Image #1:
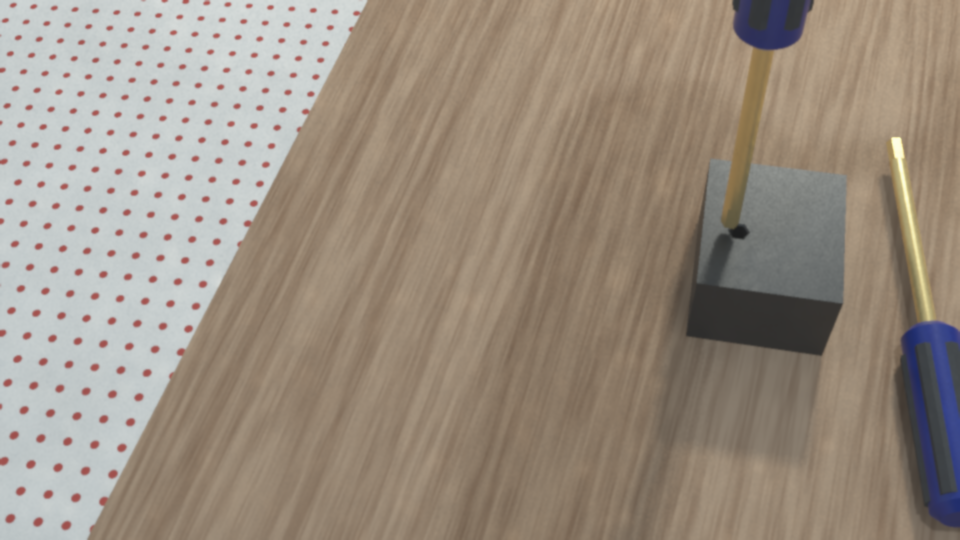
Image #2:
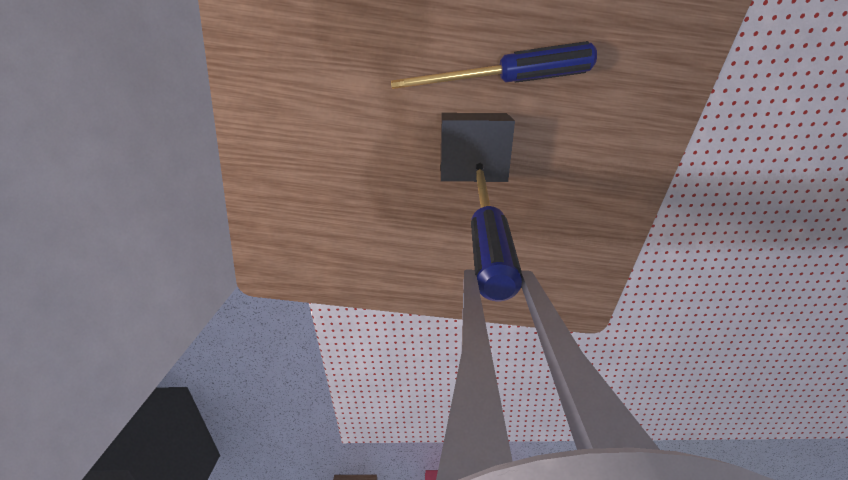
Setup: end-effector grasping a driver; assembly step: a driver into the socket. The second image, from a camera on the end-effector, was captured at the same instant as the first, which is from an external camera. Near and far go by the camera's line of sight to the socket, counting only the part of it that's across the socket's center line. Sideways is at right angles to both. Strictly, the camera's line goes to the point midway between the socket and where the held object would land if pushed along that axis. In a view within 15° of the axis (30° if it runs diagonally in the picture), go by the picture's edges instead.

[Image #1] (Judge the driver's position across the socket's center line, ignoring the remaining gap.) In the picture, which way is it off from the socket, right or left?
left
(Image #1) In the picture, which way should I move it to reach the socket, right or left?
right
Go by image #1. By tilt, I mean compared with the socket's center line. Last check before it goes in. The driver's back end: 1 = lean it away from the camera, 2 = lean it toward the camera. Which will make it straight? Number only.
2
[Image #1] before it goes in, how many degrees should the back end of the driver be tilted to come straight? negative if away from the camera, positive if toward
+3°
